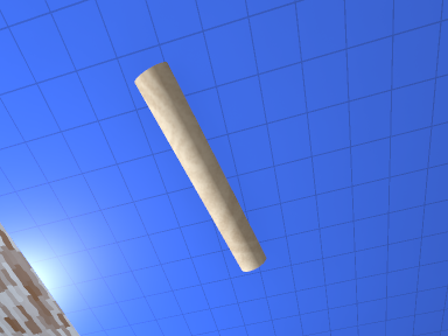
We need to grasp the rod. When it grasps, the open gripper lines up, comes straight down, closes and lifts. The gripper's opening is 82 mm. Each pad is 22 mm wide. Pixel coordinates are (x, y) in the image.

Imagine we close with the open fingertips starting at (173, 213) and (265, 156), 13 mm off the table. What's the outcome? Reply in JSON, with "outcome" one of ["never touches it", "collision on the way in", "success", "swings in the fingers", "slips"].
{"outcome": "success"}
